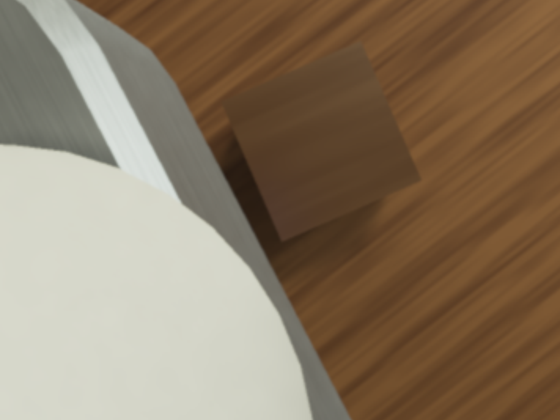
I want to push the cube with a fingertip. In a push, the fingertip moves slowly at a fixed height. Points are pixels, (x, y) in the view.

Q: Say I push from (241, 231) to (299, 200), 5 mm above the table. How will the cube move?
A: It slides, and turns counterclockwise by about 15° (seen from above).
